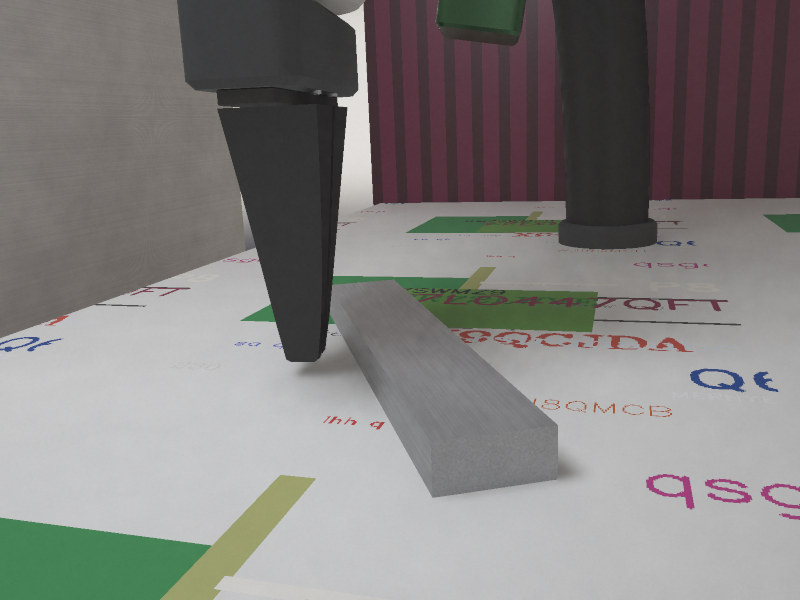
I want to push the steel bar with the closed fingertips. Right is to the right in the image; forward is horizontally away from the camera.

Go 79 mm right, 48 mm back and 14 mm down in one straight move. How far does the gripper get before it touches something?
About 19 mm
